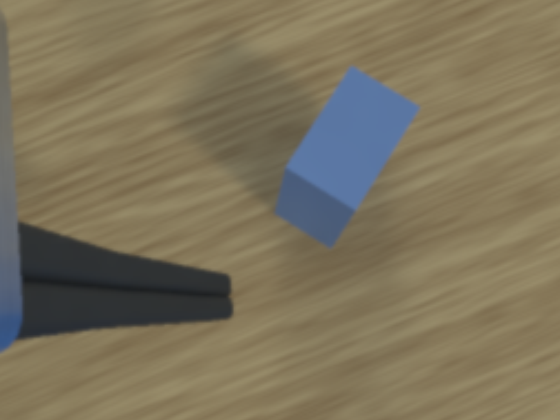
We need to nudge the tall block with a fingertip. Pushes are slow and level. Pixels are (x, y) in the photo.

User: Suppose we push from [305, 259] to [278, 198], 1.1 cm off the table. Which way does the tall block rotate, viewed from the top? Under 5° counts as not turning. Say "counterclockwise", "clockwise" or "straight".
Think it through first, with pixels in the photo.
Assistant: In the photo, it goes mostly up.
The center of mass is at [340, 165]. Projected to the push's height, it's at [331, 183].
The push's line passes left of the center of mass.
Pushing up, left of the center of mass, turns it clockwise.
Answer: clockwise
